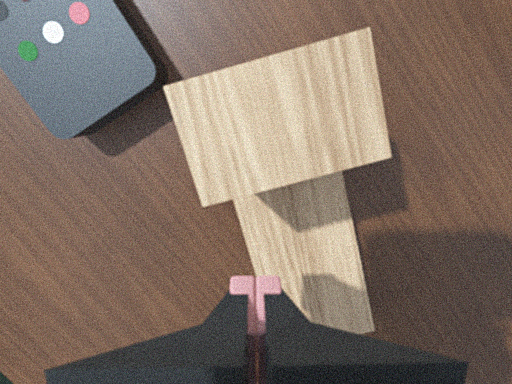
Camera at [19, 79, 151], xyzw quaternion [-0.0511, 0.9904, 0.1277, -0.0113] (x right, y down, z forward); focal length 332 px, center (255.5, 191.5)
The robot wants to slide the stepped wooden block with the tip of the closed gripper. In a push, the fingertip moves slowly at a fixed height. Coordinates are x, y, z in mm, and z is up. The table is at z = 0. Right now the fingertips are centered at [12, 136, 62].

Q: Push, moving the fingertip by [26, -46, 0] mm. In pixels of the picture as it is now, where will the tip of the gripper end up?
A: [177, 140]

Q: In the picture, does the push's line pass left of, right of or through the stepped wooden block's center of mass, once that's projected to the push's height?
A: Left of it

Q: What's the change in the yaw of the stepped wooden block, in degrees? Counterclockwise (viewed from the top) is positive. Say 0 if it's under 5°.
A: -26
